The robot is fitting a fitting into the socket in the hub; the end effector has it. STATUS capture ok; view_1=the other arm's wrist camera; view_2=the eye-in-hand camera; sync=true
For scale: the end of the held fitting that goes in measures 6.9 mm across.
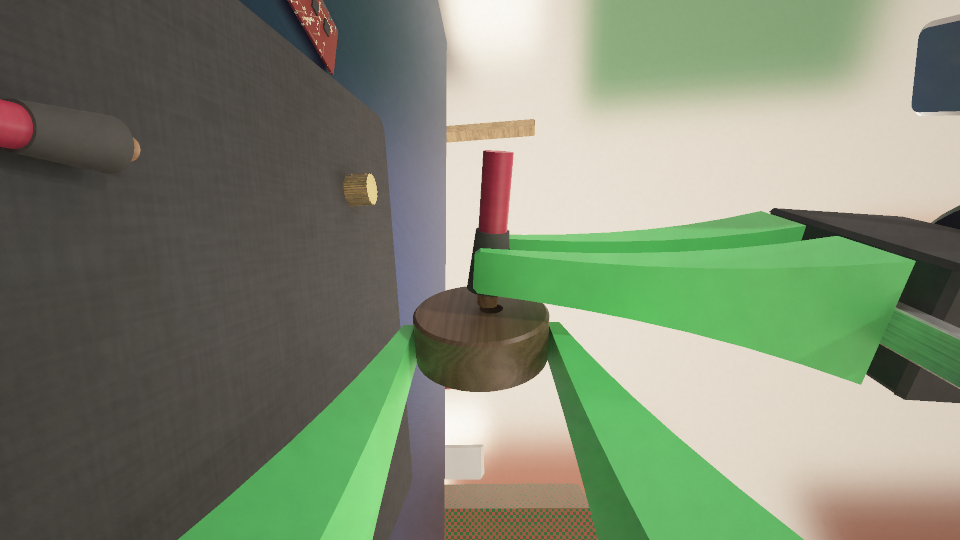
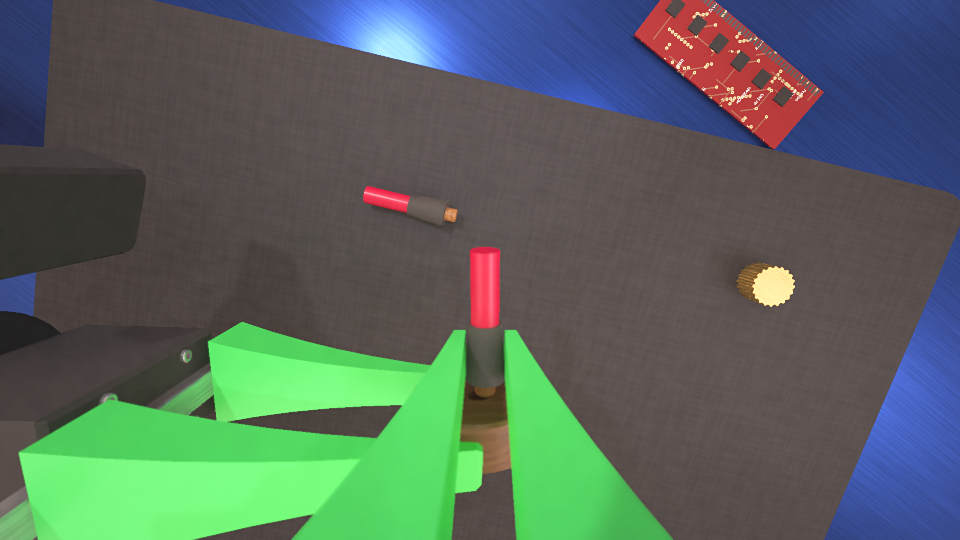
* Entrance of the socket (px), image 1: (491, 308)
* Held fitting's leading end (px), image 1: (487, 304)
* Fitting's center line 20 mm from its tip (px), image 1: (491, 246)
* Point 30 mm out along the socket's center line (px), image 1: (489, 219)
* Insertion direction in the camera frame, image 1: [0.02, 0.94, 0.35]
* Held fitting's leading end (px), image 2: (485, 391)
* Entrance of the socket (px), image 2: (478, 394)
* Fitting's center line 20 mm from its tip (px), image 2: (485, 337)
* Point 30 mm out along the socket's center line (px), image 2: (477, 309)
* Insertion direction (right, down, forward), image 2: [0.01, 0.98, 0.21]
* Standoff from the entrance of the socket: 0.6 mm
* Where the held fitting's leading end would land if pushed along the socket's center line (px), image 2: (485, 392)
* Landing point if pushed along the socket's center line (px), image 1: (487, 305)
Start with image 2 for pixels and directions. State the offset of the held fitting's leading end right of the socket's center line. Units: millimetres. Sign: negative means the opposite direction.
+2.2
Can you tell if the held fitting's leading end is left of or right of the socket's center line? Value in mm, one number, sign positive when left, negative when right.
-2.2
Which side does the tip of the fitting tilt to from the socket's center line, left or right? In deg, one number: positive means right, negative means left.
-1
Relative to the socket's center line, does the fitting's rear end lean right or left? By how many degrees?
1° right
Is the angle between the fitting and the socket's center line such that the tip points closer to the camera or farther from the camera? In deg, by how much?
5° farther
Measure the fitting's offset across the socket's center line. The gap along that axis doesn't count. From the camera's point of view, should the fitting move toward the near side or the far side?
Toward the near side.
